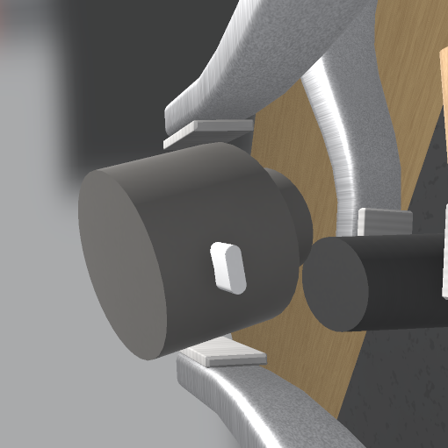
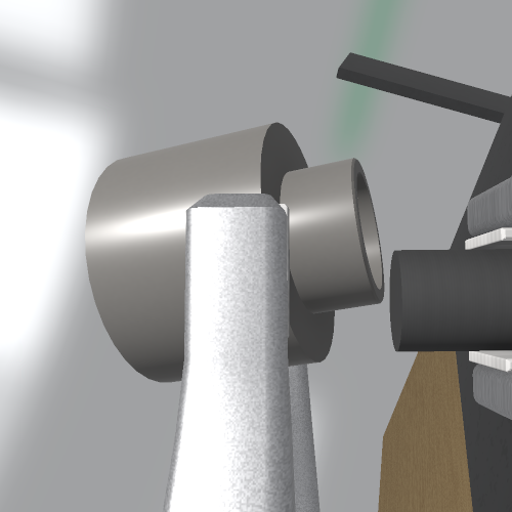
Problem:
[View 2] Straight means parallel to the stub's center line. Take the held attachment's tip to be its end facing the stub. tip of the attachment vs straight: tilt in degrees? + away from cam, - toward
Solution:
-12°
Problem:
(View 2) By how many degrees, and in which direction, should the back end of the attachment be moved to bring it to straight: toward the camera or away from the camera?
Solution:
12°, toward the camera
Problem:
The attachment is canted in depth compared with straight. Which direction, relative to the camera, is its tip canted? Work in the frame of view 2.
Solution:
Toward the camera
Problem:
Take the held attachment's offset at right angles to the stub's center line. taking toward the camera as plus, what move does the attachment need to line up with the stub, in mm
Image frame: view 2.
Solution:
-11.6 mm
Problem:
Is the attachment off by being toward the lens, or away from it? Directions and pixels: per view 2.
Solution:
Toward the lens, 11.6 mm.
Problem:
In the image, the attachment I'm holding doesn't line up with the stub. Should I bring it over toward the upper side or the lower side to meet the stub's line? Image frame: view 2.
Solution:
lower
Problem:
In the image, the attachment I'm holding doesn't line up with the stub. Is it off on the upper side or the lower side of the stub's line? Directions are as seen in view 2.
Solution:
upper
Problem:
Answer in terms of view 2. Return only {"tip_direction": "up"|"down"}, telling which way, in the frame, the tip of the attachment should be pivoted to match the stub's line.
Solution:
{"tip_direction": "down"}
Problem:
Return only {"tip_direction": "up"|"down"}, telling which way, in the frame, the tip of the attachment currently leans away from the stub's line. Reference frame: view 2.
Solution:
{"tip_direction": "up"}
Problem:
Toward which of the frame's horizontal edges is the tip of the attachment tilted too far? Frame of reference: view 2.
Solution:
Toward the top edge
